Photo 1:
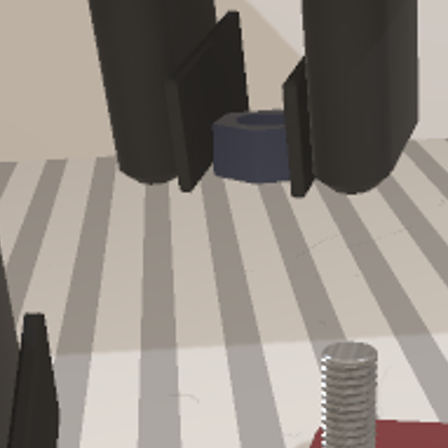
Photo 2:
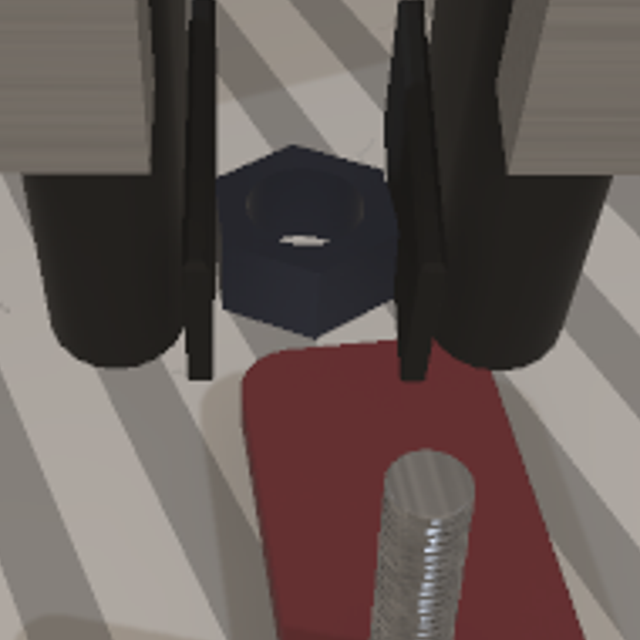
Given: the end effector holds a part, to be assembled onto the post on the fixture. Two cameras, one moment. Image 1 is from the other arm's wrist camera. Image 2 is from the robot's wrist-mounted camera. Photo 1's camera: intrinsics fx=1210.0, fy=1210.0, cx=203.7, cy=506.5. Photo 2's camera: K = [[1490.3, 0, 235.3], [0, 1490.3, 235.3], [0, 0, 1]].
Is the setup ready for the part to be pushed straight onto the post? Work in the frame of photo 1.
Not yet. Shift the part 11 mm right and 4 mm closer to the camera. Then push it straight on.
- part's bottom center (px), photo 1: (267, 171)
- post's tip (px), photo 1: (349, 350)
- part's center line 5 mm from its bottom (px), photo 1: (267, 133)
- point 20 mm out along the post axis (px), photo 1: (351, 207)
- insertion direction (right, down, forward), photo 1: [0.05, 0.89, 0.46]
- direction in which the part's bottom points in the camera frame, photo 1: [0.03, 0.88, 0.47]
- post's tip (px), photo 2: (430, 482)
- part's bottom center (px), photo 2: (301, 273)
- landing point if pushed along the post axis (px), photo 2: (295, 478)
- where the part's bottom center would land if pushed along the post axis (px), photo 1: (271, 342)
